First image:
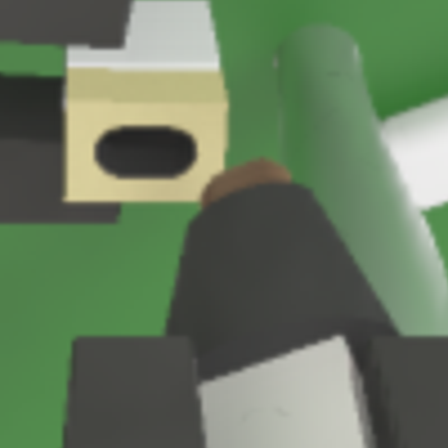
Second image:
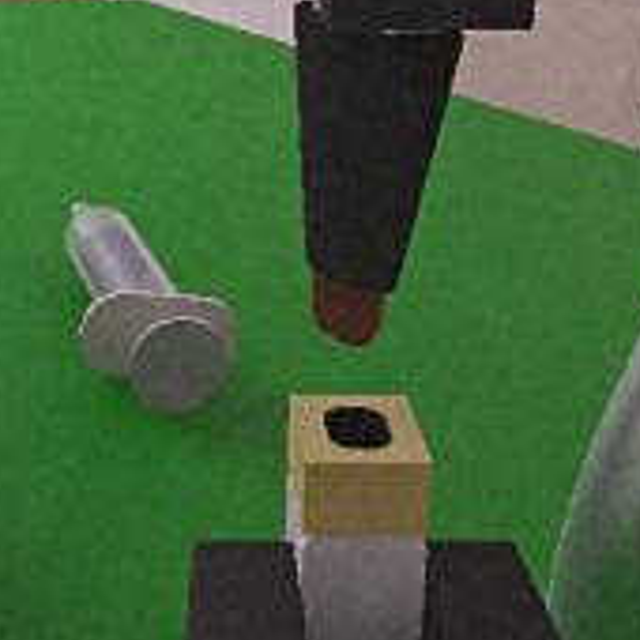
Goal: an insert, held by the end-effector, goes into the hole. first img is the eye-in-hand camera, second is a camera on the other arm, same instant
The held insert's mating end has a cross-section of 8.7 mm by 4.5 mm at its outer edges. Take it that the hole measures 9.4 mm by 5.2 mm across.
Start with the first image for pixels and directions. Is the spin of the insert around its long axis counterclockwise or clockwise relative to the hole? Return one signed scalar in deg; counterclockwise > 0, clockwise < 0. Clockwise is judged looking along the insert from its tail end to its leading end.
25

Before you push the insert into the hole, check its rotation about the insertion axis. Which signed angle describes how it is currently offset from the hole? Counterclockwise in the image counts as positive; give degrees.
+25°

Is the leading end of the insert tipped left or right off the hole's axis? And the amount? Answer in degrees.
Right, 1°

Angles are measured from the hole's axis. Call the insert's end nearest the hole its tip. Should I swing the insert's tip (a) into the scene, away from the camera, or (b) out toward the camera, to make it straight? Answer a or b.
a

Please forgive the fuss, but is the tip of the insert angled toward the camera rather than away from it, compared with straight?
Yes
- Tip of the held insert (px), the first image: (244, 180)
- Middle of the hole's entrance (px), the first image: (145, 152)
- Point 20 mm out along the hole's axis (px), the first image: (157, 270)
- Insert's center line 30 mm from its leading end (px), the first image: (276, 395)
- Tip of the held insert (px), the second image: (344, 332)
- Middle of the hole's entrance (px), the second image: (357, 427)
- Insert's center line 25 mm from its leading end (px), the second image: (371, 63)
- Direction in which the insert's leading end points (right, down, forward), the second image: [-0.05, 0.93, 0.36]
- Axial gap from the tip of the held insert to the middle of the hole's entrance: 5.8 mm
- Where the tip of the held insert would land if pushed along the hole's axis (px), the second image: (341, 390)
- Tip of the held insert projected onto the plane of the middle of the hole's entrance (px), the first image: (238, 149)

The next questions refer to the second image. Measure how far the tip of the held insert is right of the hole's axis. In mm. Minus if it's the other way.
-1.6

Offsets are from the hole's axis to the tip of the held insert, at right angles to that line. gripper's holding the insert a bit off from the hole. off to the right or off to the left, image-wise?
to the left
